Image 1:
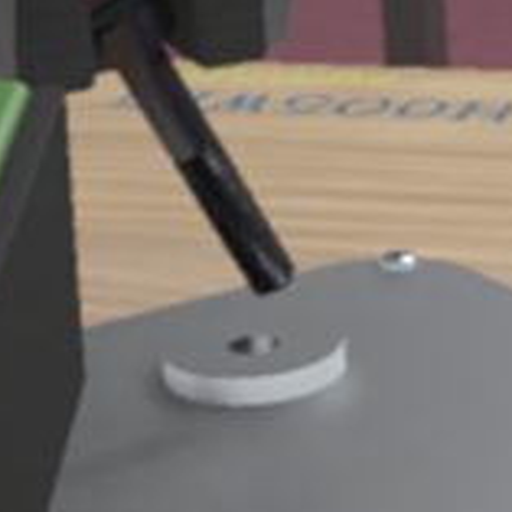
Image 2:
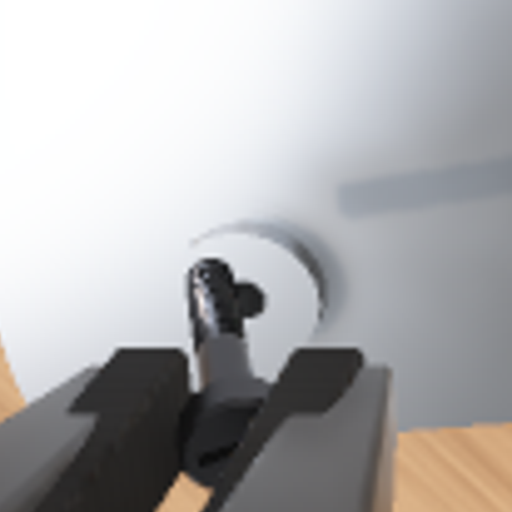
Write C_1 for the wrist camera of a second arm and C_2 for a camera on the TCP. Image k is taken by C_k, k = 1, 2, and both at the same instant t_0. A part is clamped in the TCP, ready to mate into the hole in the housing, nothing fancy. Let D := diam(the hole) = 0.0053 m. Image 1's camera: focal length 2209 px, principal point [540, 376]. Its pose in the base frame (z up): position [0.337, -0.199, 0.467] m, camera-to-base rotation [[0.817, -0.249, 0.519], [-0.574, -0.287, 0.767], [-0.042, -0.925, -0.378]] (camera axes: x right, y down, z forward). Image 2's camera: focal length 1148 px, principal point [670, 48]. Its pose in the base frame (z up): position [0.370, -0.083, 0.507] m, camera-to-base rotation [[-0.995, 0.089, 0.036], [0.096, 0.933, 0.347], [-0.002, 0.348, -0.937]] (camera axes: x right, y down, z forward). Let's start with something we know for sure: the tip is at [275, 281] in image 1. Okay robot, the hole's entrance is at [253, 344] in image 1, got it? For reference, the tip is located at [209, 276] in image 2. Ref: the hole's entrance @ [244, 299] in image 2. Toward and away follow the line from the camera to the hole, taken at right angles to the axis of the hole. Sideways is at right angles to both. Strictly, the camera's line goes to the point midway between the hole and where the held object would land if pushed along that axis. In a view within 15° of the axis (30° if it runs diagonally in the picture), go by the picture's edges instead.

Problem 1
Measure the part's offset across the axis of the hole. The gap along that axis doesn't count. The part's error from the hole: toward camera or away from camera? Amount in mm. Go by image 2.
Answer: Toward camera, 7.6 mm.
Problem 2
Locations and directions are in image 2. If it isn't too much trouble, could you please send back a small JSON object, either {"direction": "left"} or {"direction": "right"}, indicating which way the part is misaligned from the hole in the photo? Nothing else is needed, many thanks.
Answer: {"direction": "left"}
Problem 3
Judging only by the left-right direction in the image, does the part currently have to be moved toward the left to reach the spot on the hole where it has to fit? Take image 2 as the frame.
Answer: No
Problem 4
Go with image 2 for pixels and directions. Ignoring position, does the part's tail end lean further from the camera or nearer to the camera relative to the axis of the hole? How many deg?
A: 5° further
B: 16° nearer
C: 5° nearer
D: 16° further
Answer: B
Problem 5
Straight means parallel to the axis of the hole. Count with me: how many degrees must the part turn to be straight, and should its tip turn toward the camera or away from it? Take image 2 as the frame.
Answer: 16 degrees, toward the camera.
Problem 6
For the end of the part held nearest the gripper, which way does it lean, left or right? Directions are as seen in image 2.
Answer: right
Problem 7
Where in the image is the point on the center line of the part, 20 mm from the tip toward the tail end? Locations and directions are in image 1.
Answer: [172, 112]
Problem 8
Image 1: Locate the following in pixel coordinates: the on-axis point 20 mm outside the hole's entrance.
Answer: [234, 152]
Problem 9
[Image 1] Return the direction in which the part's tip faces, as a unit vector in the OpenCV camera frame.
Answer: [0.40, 0.74, 0.54]
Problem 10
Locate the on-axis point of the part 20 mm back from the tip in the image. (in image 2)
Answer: [225, 375]
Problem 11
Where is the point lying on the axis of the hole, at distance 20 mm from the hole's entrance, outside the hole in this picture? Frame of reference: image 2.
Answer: [178, 405]
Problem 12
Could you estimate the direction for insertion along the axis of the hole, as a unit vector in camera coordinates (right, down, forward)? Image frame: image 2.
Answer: [0.00, -0.35, 0.94]
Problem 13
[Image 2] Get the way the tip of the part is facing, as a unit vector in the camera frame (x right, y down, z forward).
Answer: [-0.42, -0.30, 0.86]
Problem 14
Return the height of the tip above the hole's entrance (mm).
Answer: 9.5
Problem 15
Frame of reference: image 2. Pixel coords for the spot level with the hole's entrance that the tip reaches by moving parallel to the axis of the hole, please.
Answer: [239, 234]
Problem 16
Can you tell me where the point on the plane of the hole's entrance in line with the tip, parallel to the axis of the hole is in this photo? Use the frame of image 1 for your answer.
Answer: [283, 373]
